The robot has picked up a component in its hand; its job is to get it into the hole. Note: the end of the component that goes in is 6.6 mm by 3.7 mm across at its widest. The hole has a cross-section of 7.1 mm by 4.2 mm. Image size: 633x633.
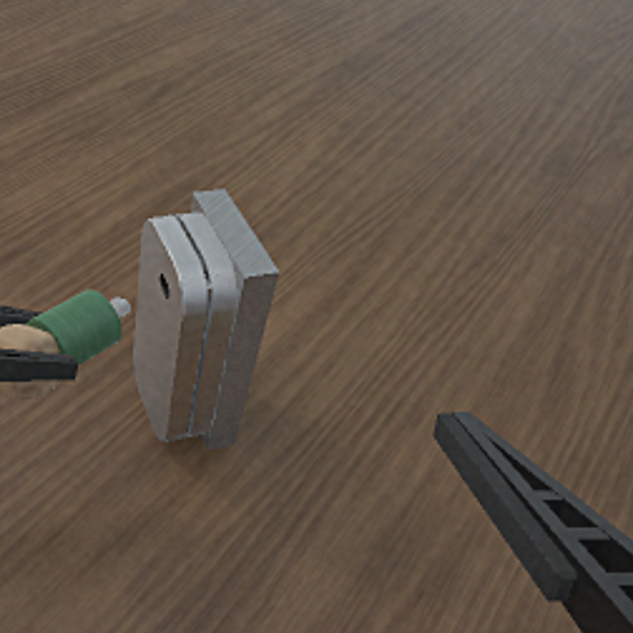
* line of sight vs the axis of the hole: 73 degrees
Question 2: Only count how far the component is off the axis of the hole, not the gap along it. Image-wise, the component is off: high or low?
Low
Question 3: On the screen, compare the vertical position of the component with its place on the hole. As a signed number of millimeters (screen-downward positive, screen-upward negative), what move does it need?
-3.1 mm
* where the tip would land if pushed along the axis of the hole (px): (162, 298)
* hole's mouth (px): (164, 286)
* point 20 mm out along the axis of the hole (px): (90, 297)
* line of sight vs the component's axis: 58 degrees
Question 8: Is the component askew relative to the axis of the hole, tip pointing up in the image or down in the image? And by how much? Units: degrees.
17 degrees up
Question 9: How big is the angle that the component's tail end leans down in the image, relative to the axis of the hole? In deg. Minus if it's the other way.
17
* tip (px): (123, 304)
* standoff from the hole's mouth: 11.0 mm
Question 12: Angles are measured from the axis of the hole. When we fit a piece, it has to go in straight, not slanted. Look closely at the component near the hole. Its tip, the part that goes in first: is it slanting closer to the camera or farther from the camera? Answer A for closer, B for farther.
B
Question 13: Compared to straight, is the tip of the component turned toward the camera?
No
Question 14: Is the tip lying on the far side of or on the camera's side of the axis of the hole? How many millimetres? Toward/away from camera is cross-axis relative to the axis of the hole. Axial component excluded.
Unclear from this view: somewhere between 1.0 mm to the camera's side and 9.0 mm to the far side. A closer look or another angle would help.
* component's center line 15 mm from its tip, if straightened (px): (67, 313)
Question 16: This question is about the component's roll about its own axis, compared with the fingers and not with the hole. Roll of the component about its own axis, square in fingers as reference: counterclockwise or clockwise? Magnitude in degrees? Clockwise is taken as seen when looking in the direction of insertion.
Hard to tell from this view: somewhere between 43 degrees clockwise and 4 degrees counterclockwise. I'd look again from closer, or from another side.
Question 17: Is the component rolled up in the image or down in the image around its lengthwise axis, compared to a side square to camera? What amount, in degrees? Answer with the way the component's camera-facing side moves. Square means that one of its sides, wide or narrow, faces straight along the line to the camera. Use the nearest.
Hard to tell from this view: somewhere between 16 degrees down and 63 degrees down. I'd look again from closer, or from another side.
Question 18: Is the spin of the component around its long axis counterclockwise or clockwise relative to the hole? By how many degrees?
Unclear from this view: somewhere between 5 degrees counterclockwise and 52 degrees counterclockwise. I'd look again from closer, or from another side.
